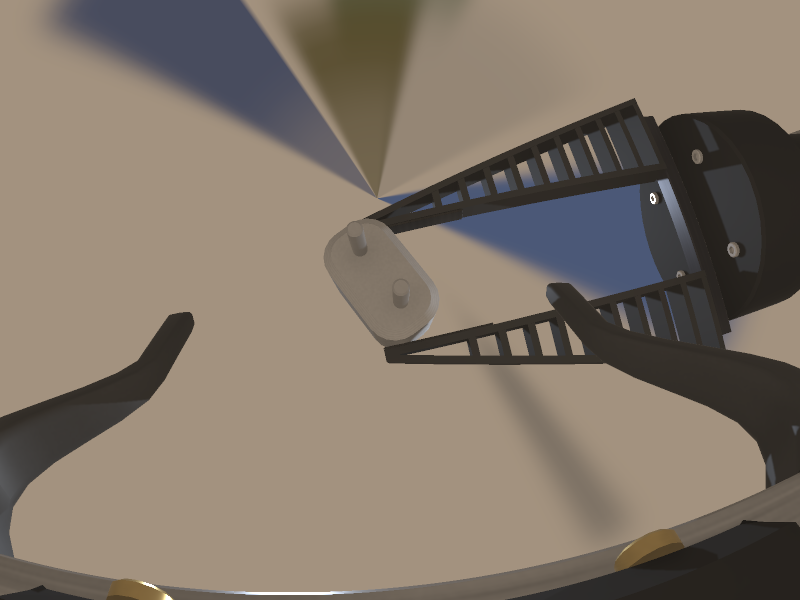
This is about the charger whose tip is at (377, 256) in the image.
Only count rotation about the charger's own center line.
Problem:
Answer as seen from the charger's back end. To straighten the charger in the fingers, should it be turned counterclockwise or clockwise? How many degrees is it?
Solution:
25 deg counterclockwise
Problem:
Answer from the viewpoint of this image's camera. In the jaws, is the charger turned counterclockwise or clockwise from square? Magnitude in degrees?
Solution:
25 deg counterclockwise
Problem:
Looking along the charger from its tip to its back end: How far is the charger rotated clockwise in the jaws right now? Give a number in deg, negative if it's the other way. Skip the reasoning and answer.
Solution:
-25
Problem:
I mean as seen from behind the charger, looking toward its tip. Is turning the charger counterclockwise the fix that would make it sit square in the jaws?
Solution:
yes
